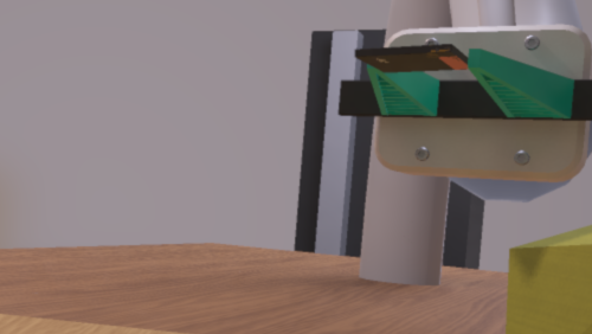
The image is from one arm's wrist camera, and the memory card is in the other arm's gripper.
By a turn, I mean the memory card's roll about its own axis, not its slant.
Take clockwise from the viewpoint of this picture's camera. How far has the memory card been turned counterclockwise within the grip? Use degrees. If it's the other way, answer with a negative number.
+2.2
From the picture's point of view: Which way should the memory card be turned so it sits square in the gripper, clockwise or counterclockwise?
Clockwise
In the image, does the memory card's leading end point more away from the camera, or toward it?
Toward
